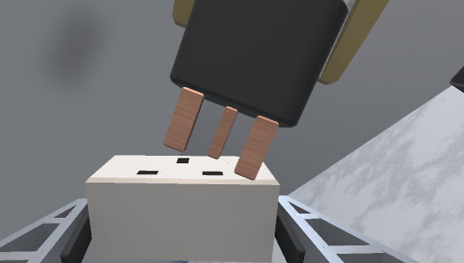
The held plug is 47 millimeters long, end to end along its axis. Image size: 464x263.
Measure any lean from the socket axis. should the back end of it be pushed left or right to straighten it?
left
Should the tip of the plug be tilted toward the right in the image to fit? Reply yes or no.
yes
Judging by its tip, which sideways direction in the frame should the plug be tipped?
Right
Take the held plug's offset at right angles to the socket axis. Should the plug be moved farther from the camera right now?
Yes
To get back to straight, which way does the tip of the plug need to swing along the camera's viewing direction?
Away from the camera
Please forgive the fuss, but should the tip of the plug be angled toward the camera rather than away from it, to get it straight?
No
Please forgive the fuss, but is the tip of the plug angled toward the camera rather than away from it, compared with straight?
Yes
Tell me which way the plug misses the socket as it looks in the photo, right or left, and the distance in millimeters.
Right, 10.1 millimeters
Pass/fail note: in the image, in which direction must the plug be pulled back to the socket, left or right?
Left
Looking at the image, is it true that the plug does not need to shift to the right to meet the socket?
Yes
